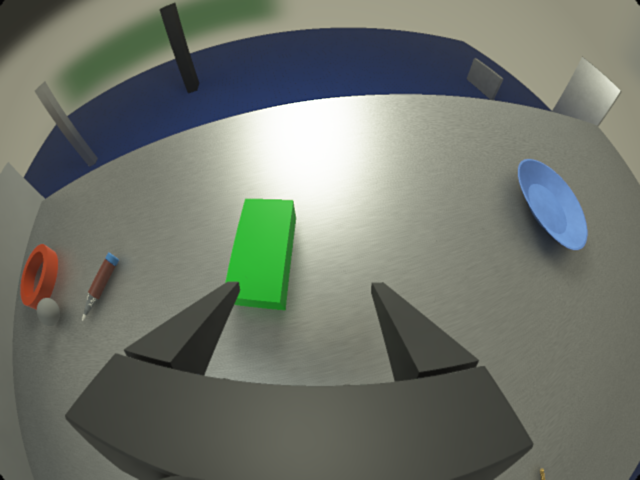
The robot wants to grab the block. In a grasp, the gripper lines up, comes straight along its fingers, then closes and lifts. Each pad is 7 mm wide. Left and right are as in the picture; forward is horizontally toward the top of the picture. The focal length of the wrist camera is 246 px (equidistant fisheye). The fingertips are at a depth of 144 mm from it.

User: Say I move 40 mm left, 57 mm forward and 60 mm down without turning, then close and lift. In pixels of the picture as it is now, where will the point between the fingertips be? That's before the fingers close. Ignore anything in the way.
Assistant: (267, 245)

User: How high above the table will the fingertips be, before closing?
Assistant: 10 mm

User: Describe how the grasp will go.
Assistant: It's held firmly, and lifts cleanly.
